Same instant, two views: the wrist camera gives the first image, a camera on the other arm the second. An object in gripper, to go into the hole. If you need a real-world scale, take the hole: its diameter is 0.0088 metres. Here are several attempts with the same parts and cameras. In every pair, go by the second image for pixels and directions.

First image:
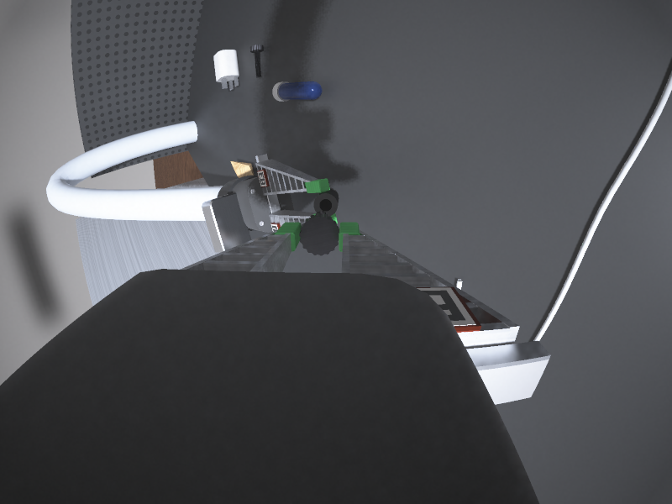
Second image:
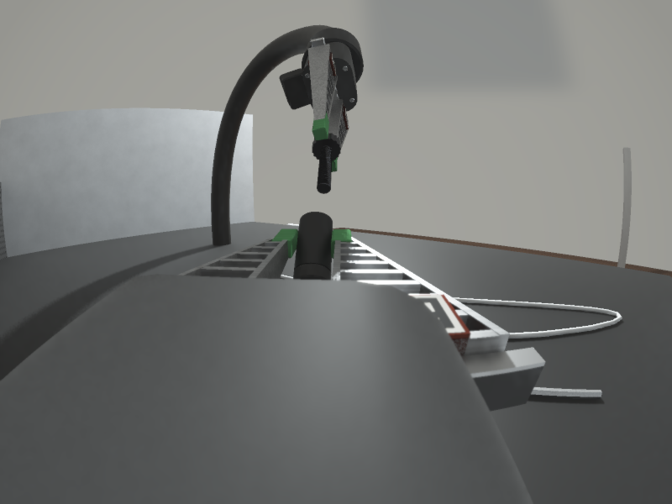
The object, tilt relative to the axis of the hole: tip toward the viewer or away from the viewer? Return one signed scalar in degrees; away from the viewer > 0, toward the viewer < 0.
-4
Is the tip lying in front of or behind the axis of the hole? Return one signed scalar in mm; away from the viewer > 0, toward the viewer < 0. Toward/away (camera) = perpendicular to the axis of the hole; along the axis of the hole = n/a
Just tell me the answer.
-2
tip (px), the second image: (323, 188)
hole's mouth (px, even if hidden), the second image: (316, 222)

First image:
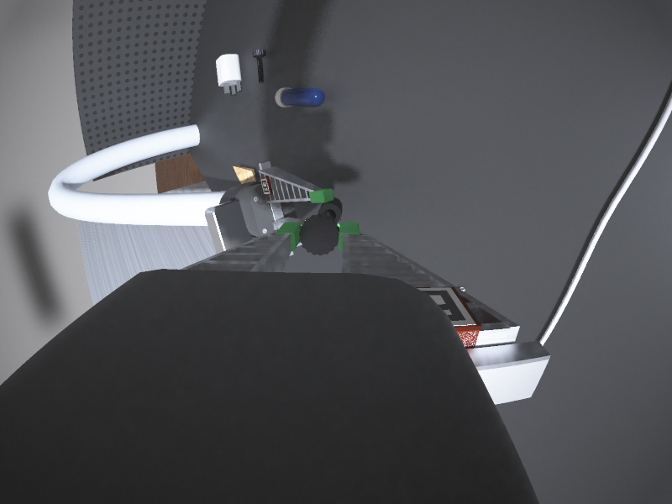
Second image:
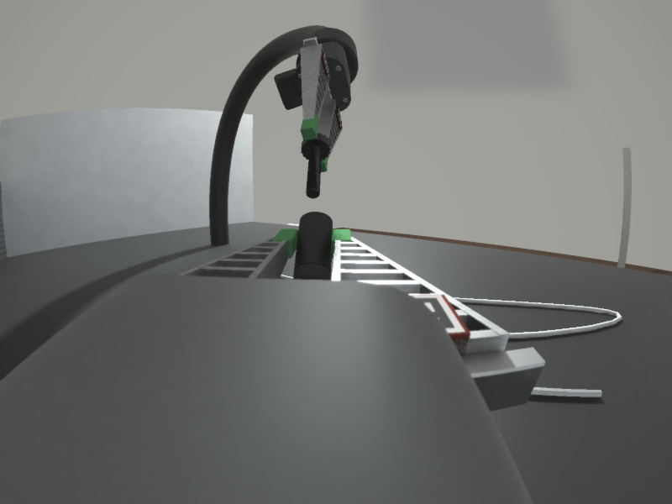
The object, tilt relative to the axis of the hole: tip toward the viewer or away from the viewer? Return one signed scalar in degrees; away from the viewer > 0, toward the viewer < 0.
1
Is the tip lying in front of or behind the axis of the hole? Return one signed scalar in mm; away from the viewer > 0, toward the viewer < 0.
1
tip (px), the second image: (312, 194)
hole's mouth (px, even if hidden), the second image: (316, 222)

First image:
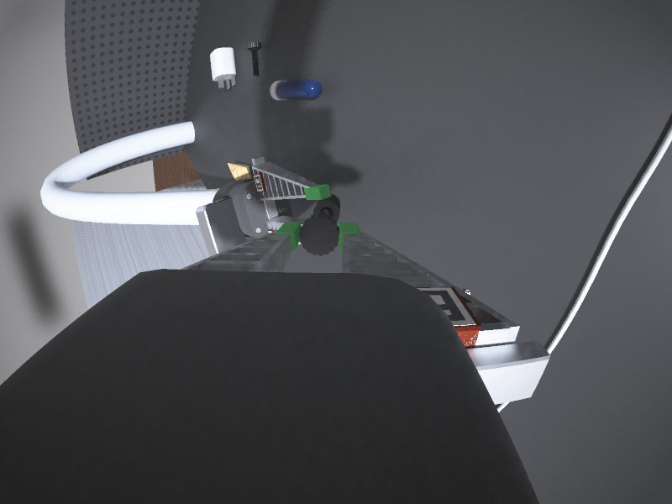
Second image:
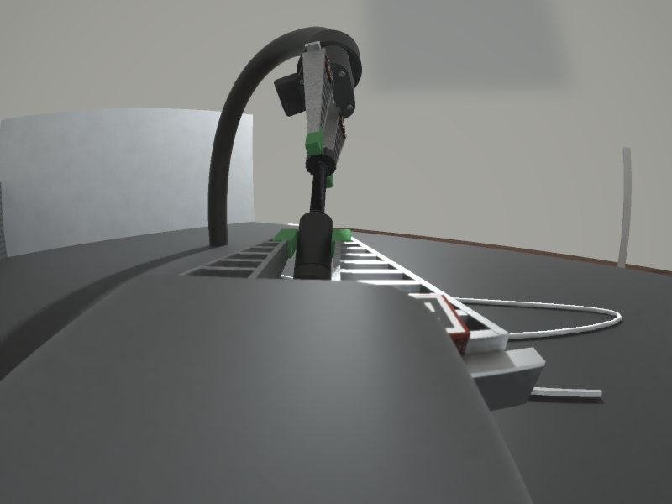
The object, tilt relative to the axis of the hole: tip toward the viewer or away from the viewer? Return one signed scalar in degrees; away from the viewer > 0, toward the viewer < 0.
0
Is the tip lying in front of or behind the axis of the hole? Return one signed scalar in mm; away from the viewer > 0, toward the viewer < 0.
0
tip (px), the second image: (316, 215)
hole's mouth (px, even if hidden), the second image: (316, 222)

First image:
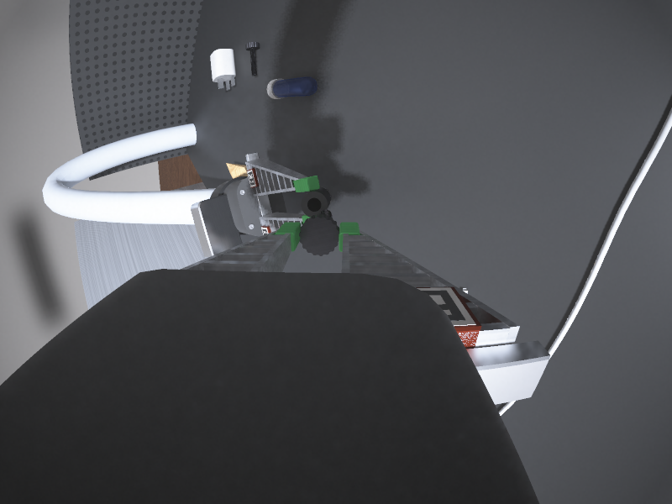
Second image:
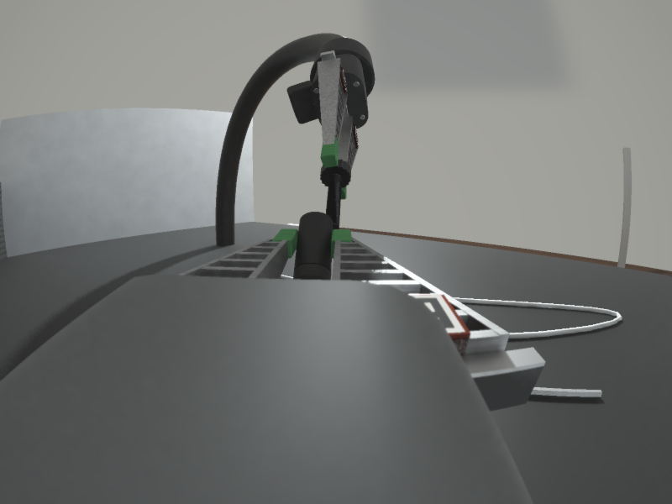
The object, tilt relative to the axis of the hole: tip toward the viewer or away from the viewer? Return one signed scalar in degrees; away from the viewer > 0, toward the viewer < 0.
-1
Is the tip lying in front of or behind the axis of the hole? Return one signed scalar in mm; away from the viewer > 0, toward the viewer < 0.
5
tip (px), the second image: (331, 228)
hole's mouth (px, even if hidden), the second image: (316, 222)

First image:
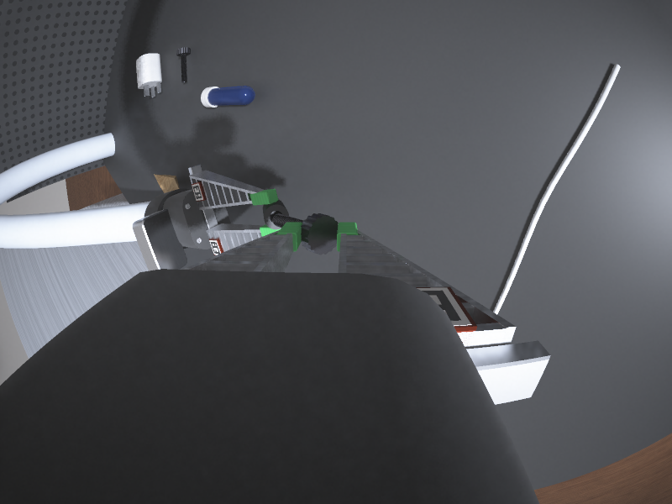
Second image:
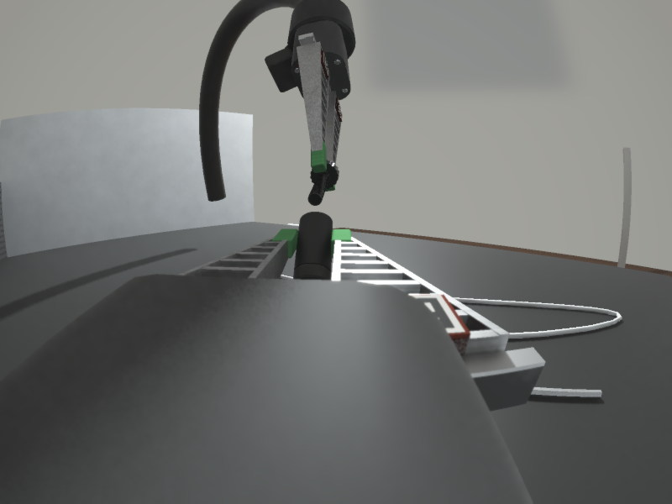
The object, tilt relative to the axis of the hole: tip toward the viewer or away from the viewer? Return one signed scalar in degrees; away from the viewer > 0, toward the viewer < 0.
-22
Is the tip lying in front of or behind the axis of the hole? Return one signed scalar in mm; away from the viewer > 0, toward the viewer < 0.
0
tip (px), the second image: (314, 199)
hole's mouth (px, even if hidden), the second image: (316, 222)
